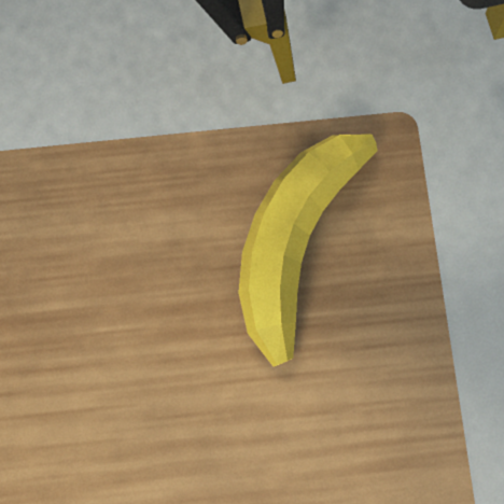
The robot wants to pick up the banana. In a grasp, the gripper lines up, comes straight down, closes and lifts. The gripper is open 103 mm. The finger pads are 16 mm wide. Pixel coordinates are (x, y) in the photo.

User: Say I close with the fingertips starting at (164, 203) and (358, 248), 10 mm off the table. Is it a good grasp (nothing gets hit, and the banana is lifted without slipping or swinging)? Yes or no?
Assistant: Yes
